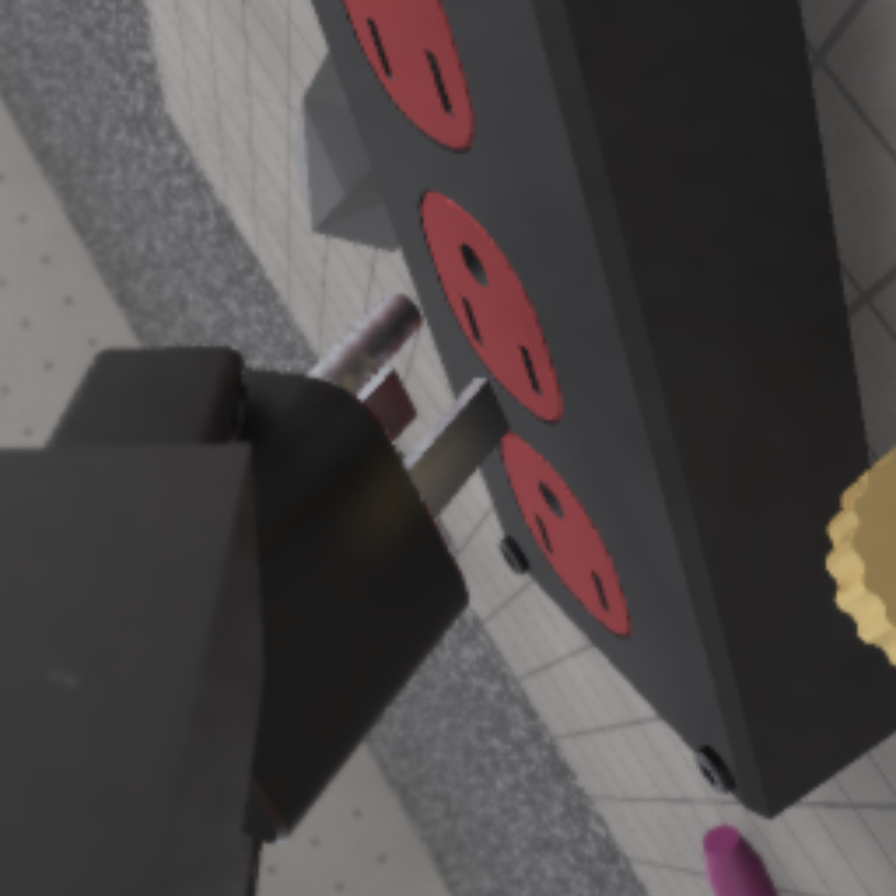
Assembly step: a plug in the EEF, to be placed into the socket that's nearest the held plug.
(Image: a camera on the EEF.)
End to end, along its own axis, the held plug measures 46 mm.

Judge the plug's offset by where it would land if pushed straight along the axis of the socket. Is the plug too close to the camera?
Yes.
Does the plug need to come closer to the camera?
No.
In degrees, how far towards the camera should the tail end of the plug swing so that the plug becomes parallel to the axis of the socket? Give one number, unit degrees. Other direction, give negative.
-20
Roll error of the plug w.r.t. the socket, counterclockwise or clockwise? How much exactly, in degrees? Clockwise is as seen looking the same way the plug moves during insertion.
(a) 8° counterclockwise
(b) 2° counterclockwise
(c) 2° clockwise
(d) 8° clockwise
a
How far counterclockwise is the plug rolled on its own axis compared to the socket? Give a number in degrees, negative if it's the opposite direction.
8
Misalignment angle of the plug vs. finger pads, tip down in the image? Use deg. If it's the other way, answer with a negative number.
-23
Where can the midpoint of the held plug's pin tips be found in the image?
(428, 355)
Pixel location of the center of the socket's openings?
(488, 308)
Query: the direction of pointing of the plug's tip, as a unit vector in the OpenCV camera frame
[0.59, -0.60, 0.54]
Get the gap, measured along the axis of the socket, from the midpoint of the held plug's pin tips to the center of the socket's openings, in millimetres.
10.5 mm
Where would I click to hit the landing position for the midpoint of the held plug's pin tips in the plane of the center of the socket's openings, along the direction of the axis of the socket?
(515, 304)
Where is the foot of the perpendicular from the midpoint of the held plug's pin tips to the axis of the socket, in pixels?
(405, 356)
